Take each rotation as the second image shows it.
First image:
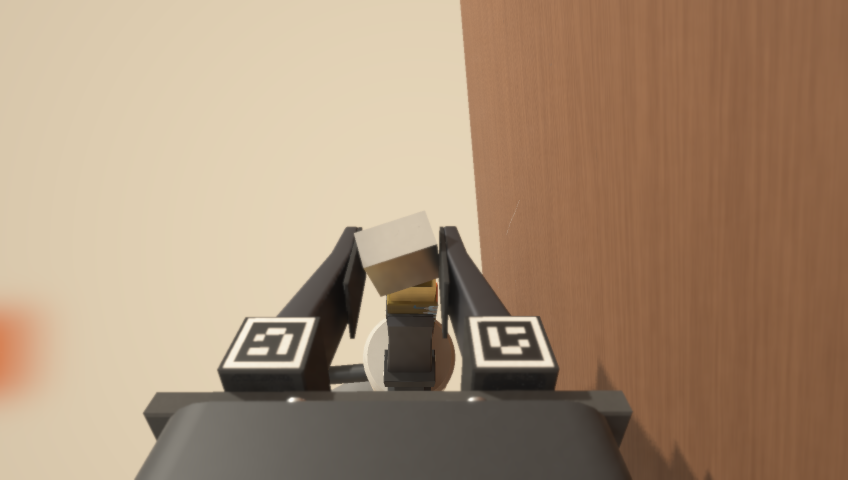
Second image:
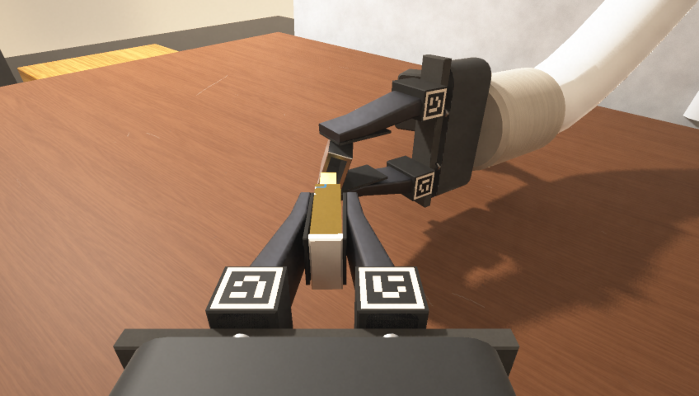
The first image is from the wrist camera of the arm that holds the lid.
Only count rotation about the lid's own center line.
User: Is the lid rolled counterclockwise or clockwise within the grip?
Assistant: Clockwise

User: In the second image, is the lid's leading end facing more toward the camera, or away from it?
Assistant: Toward

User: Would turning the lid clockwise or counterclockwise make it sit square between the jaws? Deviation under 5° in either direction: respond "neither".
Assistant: Counterclockwise
